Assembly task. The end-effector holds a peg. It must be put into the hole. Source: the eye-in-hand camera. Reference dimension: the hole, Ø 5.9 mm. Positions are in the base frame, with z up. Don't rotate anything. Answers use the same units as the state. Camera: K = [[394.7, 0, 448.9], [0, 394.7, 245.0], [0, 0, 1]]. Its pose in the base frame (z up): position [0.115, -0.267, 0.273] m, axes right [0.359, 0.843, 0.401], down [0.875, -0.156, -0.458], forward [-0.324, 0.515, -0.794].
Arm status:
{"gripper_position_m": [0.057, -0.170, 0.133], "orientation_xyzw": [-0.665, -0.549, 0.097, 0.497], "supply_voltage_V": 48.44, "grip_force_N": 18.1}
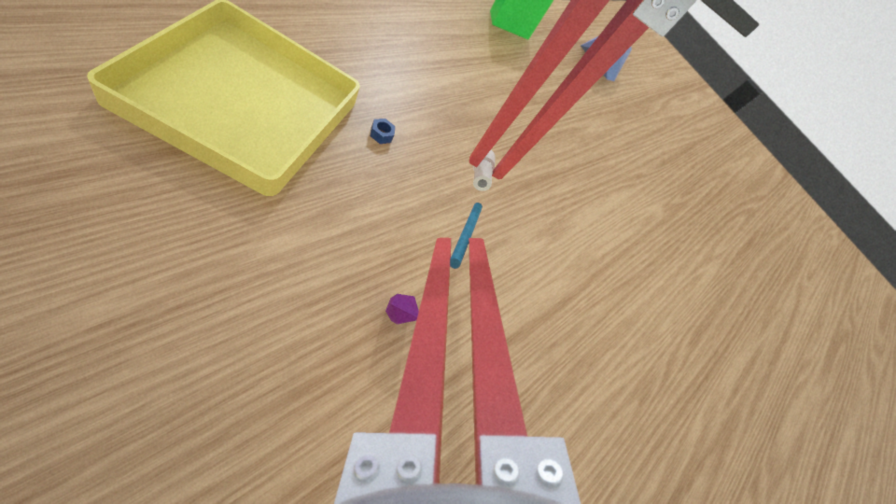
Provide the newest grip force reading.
18.1 N

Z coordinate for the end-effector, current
0.133 m

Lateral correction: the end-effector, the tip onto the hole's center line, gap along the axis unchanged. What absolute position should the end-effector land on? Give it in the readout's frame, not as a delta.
[0.058, -0.169, 0.134]
